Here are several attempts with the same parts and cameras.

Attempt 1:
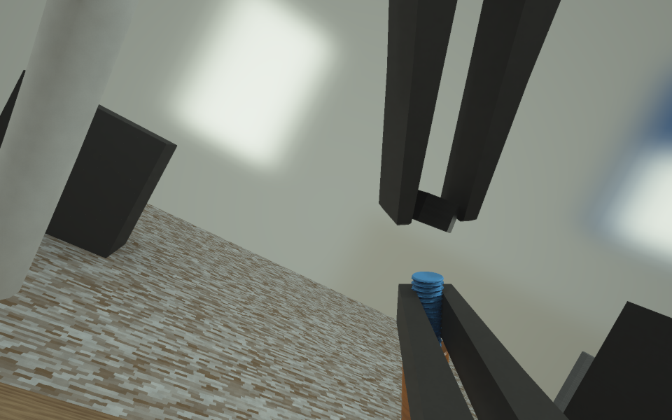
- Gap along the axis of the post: 20.0 mm

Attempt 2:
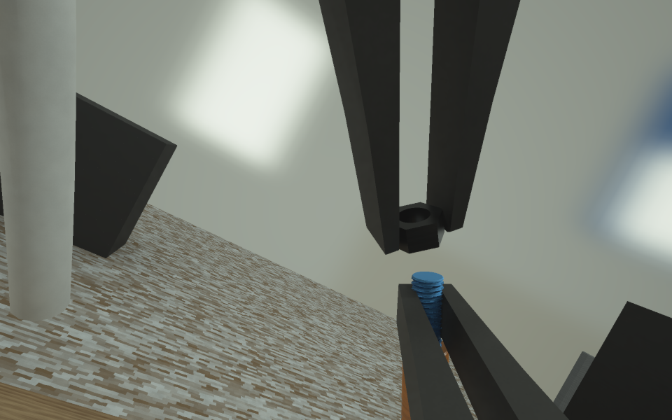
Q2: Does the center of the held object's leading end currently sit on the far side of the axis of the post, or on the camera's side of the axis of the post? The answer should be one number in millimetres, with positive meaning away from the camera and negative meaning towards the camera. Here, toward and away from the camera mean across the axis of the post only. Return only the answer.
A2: 4.4
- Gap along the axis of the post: 13.1 mm
